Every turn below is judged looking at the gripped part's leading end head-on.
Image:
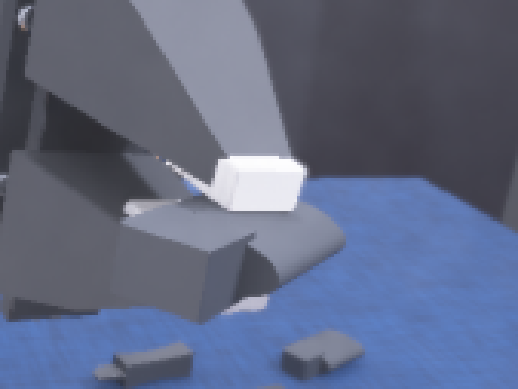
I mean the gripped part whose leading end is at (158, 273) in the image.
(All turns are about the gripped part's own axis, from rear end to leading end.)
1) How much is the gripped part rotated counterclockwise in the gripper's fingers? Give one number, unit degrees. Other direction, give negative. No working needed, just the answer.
+5
